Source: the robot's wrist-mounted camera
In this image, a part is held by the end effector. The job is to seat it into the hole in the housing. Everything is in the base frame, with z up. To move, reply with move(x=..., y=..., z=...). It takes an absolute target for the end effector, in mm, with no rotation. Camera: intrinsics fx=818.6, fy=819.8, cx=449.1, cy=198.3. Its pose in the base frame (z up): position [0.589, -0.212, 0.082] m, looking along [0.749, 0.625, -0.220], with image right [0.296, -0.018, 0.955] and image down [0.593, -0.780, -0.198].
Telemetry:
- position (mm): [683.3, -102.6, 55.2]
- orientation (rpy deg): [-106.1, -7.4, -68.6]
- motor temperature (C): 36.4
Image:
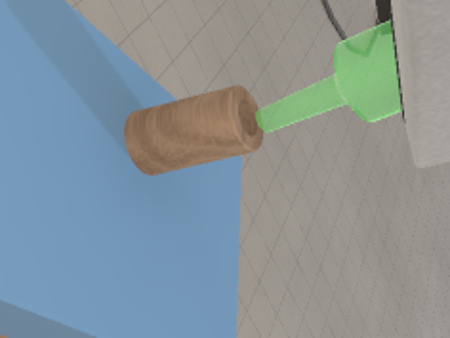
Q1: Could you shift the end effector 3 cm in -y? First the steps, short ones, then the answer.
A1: Now at [683.3, -102.6, 55.2]
Move by [0.0, -30.0, 0.0]
x: 683.3 + 0.0 = 683.3
y: -102.6 - 30.0 = -132.6
z: 55.2 + 0.0 = 55.2
Answer: move(x=683.3, y=-132.6, z=55.2)
